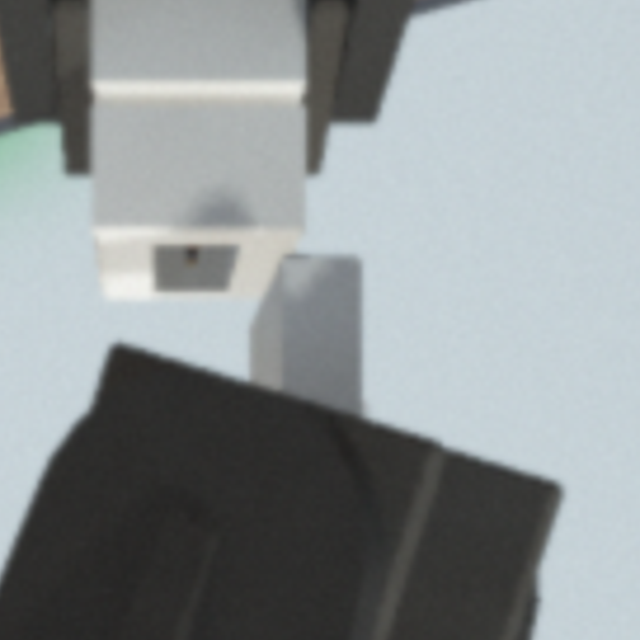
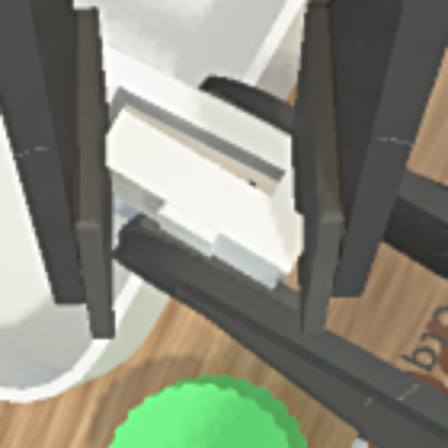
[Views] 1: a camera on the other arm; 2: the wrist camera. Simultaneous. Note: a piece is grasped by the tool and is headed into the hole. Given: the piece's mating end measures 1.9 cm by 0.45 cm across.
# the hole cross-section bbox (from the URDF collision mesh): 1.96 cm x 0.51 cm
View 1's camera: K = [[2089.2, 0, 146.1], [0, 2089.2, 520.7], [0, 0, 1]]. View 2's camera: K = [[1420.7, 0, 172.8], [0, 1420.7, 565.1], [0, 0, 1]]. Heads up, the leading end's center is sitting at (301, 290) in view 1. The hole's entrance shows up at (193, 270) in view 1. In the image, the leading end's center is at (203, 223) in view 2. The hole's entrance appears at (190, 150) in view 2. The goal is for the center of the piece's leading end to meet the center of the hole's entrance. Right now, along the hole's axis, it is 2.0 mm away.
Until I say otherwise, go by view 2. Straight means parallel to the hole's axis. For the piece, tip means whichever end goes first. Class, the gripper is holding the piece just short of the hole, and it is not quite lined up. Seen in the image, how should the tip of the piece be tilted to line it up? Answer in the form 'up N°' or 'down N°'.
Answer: down 2°
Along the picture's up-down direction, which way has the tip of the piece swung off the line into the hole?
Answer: Upward
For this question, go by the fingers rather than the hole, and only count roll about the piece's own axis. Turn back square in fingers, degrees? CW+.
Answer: -32°
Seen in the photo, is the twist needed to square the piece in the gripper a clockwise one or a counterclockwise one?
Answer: It's a counterclockwise twist.
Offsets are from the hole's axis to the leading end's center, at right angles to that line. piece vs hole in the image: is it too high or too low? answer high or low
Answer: low
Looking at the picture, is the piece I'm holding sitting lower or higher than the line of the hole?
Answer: lower
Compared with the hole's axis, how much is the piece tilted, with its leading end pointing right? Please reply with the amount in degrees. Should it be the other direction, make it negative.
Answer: -4
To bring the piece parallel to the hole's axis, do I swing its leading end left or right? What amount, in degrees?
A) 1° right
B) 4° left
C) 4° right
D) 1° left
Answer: C
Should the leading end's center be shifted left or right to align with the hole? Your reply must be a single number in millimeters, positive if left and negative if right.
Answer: 1
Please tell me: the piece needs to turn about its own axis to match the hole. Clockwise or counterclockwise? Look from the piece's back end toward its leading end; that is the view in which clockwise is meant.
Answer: Counterclockwise
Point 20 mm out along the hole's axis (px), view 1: (193, 588)
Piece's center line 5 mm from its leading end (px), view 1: (301, 372)
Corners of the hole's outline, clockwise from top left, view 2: (118, 85), (286, 171), (263, 215), (96, 129)
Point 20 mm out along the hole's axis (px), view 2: (177, 90)
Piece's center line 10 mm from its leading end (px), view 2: (204, 204)
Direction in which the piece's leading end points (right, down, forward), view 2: [0.01, -0.06, 1.00]
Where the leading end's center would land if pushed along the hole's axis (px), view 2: (204, 227)
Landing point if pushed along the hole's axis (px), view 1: (301, 258)
